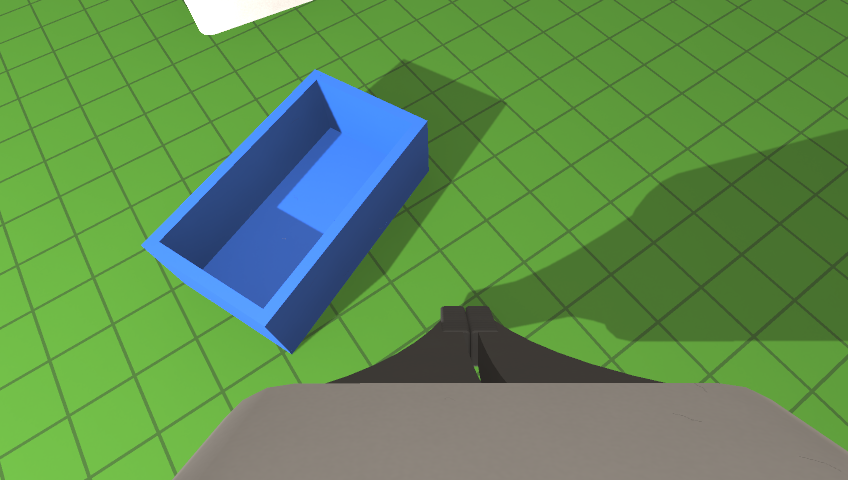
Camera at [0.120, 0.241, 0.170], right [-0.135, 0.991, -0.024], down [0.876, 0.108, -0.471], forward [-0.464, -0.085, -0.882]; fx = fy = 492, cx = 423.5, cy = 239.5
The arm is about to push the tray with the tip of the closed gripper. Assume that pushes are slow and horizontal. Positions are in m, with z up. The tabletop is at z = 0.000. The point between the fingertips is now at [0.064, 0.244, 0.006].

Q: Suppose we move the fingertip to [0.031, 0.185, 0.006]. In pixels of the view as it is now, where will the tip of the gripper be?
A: [322, 221]

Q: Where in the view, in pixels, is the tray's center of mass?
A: [306, 208]

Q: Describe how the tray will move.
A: It slides along with almost no turn.

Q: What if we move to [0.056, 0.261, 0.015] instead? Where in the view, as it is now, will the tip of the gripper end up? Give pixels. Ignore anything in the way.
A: [521, 294]

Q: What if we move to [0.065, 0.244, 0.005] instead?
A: [464, 324]

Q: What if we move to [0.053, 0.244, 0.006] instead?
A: [467, 291]

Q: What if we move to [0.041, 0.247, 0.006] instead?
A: [479, 261]

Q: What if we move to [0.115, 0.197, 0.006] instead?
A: [297, 461]

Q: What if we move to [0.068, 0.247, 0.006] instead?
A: [472, 332]
